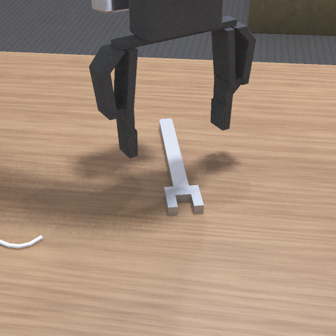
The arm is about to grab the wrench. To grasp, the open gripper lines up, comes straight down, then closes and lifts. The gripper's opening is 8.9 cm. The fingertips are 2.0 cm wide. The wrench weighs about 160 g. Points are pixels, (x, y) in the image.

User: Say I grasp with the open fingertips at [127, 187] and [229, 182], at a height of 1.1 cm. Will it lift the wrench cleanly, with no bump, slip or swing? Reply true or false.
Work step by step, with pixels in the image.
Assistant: Way in: clear.
Between the pads: nothing. They close 0.3 cm short of it.
Answer: false
